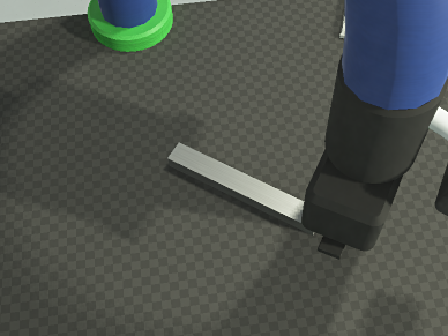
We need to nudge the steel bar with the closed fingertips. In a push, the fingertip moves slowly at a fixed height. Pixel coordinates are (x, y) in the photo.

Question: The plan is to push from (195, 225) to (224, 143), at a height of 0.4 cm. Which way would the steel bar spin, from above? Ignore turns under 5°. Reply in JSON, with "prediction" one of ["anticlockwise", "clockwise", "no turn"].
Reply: {"prediction": "clockwise"}
